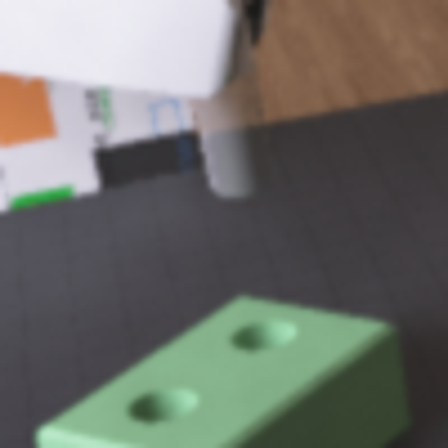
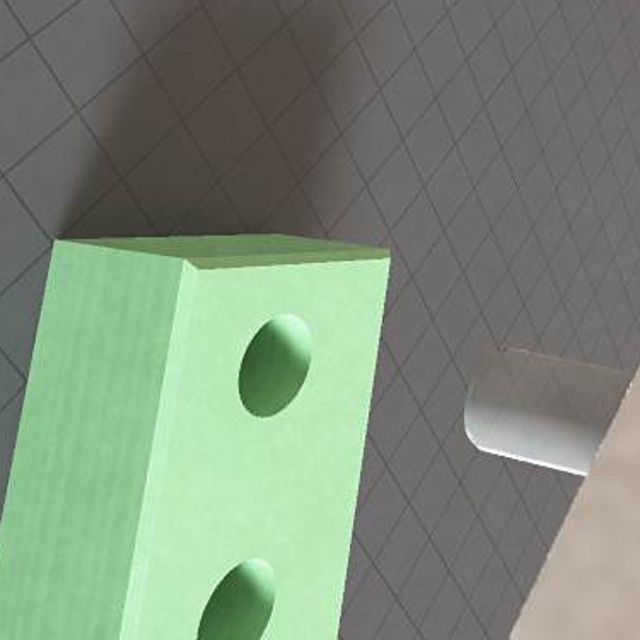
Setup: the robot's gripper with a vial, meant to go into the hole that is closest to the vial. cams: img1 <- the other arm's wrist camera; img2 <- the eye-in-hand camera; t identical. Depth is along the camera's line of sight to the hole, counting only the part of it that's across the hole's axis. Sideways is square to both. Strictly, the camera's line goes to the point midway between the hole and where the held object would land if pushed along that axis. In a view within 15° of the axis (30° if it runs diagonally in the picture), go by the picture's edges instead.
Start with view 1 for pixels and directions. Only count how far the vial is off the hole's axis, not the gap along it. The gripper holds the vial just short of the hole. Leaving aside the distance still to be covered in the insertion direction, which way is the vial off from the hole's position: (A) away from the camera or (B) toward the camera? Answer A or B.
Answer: B
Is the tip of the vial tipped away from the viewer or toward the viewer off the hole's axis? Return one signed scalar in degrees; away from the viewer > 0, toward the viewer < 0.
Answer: 2
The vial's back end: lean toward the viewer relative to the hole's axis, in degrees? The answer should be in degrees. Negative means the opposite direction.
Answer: 2
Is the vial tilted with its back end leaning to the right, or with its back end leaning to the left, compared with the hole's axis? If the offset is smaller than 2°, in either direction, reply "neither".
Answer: neither
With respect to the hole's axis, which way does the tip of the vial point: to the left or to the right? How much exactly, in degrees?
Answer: 1° right
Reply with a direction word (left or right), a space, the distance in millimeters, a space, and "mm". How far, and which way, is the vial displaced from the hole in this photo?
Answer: right 1 mm
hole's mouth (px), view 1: [262, 335]
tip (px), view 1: [244, 185]
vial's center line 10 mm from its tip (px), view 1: [233, 125]
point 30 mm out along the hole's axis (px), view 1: [232, 163]
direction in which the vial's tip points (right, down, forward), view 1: [0.13, 0.86, 0.50]
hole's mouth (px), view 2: [276, 365]
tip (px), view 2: [490, 396]
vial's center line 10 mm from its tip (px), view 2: [576, 416]
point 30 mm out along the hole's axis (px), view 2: [513, 408]
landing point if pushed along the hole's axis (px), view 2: [286, 359]
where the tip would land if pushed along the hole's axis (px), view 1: [270, 335]
